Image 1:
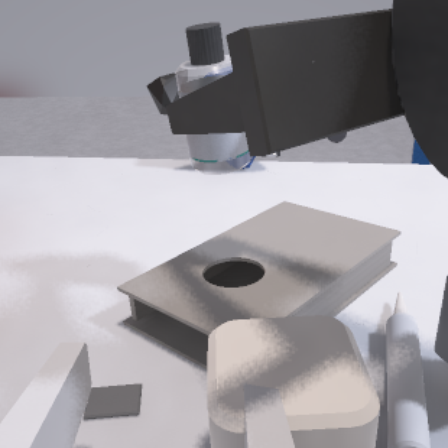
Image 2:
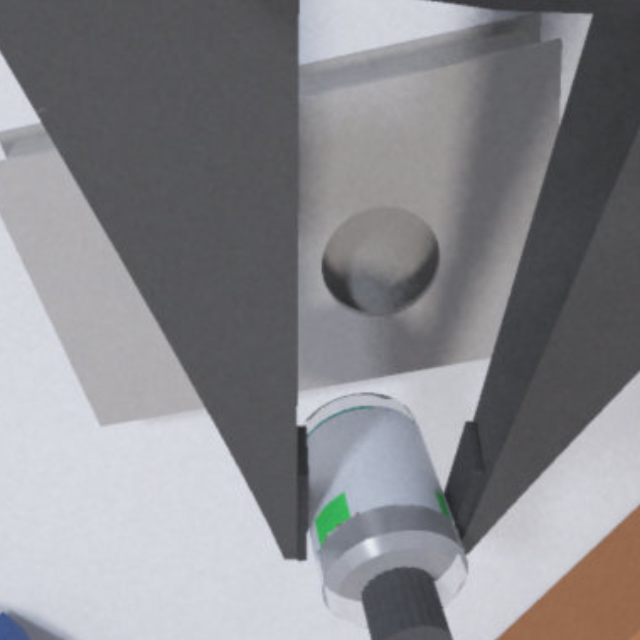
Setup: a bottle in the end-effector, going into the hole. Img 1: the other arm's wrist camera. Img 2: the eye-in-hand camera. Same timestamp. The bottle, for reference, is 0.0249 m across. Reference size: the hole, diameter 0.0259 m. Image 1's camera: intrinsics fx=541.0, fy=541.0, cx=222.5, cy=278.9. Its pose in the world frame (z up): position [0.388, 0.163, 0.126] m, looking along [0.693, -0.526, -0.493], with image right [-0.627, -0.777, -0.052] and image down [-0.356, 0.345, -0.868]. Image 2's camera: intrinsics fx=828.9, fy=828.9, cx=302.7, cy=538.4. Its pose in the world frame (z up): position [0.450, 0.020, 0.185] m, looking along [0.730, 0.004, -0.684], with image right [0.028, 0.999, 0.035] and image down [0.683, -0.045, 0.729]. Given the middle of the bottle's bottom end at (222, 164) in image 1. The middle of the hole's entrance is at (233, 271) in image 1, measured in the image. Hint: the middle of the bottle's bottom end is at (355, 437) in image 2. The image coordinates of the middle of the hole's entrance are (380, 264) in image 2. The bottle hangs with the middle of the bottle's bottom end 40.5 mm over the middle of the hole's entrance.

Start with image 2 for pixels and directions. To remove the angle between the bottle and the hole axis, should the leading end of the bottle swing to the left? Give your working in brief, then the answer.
Leading end at (355, 437)
30 mm back along its center line: (386, 548)
If it were straight, that would be at (368, 549)
The difference has a component of 17.3 px to the right
At about 5.79 px/mm, that's 17.3 / 5.79 = 3.0 mm
Its tail end leans asin(3.0 / 30) = 6° that way, so its leading end points to the left
Answer: no

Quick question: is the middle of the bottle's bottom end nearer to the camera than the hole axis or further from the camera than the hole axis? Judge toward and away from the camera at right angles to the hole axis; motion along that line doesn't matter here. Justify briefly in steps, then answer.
Image 2: leading end at (355, 437), hole at (380, 264)
Image 1: leading end at (222, 164), hole at (233, 271)
Let g be the gap along the axis, d the offset away from image 2's camera, and s the offset to the right in image 2
s ≈ -10.8 mm
In image 2 it looks 30.7 mm out along the axis: 0.49 g + 0.87 d + 0.05 s = 30.7
In image 1 it looks 43.6 mm out along the axis: 0.88 g + 0.32 d - 0.36 s = 43.6
Solving: g = 40.3 mm, d = 13.2 mm
Answer: further

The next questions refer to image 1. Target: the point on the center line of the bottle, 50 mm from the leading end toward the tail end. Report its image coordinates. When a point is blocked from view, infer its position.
(203, 31)

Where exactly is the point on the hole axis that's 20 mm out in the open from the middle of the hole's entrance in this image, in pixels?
(231, 227)

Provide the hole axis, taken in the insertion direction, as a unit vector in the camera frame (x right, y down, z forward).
[0.05, 0.87, 0.49]

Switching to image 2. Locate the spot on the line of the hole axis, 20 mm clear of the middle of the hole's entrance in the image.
(390, 314)

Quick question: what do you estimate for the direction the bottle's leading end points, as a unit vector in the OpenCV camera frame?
[-0.14, -0.72, 0.68]

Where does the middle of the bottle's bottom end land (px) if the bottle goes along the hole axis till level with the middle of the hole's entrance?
(341, 324)

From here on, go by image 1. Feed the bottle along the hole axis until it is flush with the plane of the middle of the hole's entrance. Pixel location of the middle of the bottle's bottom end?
(227, 253)
